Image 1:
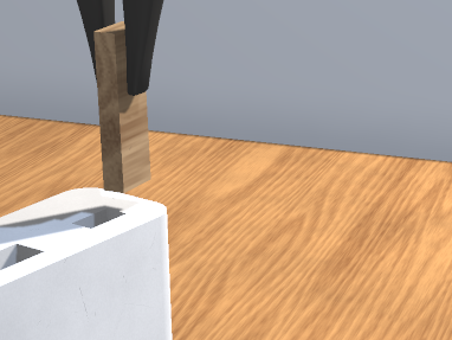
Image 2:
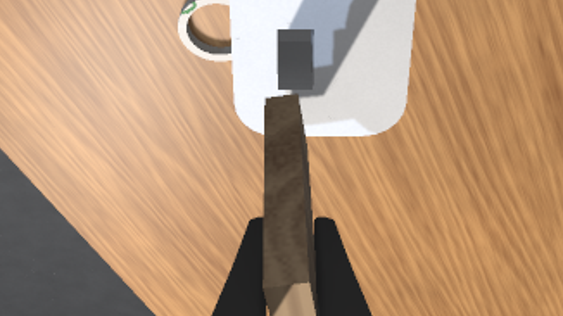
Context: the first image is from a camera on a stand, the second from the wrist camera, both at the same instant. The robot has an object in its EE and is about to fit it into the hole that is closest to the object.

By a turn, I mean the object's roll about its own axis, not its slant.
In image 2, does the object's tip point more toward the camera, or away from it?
away

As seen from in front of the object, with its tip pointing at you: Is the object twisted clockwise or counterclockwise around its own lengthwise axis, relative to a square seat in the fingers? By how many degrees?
8 degrees clockwise

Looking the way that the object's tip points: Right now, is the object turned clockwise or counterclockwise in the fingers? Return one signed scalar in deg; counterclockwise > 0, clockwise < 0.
8
